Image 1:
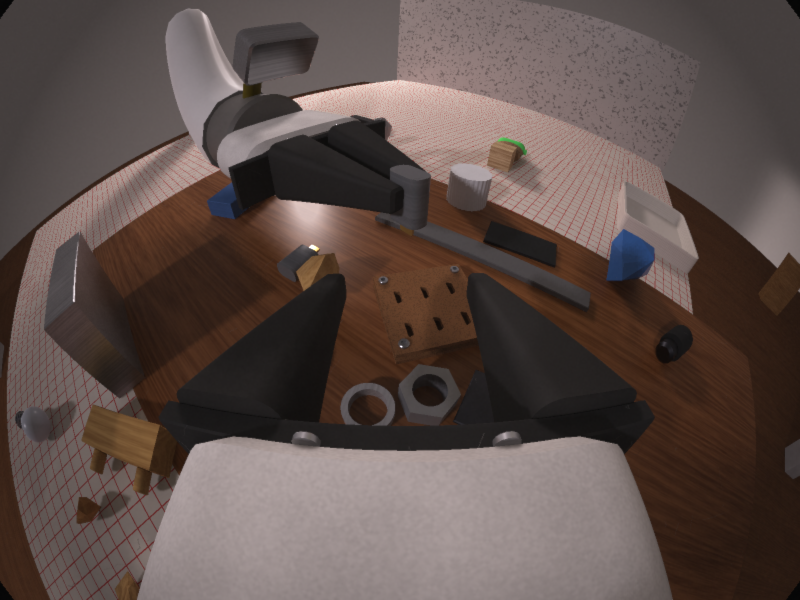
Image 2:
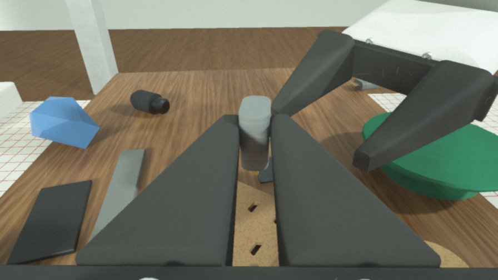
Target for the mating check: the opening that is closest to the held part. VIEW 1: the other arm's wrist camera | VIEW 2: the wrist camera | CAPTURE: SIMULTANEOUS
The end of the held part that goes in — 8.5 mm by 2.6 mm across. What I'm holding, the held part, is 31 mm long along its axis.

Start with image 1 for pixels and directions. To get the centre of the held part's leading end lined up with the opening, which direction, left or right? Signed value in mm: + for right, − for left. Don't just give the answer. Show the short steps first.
Leading end at [407, 231], opening at [398, 296]
Gap along the axis ≈ 48.3 mm
Pushed straight in, it lands at [402, 299]
Its miss has a component of 4.4 px right
Scale that way ≈ 1.69 px/mm
Offset = 4.4 / 1.69 = 2.6 mm
Answer: -2.6

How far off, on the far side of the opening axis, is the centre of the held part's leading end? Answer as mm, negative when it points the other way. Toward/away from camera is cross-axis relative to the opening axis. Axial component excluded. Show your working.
Image 1: leading end at [407, 231], opening at [398, 296]
Image 2: leading end at [255, 169], opening at [255, 247]
Let g be the gap along the axis, d the offset away from image 1's camera, and s the offset to the right in image 1
s ≈ 2.6 mm
In image 1 it looks 31.3 mm out along the axis: 0.67 g + 0.74 d - 0.01 s = 31.3
In image 2 it looks 32.1 mm out along the axis: 0.62 g - 0.52 d + 0.6 s = 32.1
Solving: g = 48.2 mm, d = -1.3 mm
Answer: -1.3

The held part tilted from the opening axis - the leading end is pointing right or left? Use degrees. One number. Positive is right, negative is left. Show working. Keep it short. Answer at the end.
Leading end at [407, 231]
30 mm back along its center line: [410, 173]
If it were straight, that would be at [411, 175]
The difference has a component of 1.7 px left
At about 2.37 px/mm, that's 1.7 / 2.37 = 0.7 mm
Its upper end leans asin(0.7 / 30) = 1° that way, so its leading end points right
Answer: +1

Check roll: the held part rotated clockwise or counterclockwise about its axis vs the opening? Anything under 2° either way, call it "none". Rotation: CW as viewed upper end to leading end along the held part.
Counterclockwise
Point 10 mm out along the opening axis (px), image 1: [399, 285]
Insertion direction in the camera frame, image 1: [-0.04, 0.66, 0.75]
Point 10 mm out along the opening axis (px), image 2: [256, 234]
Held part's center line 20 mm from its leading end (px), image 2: [255, 130]
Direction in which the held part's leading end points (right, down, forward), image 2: [0.02, 0.83, 0.56]
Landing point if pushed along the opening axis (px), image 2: [254, 242]
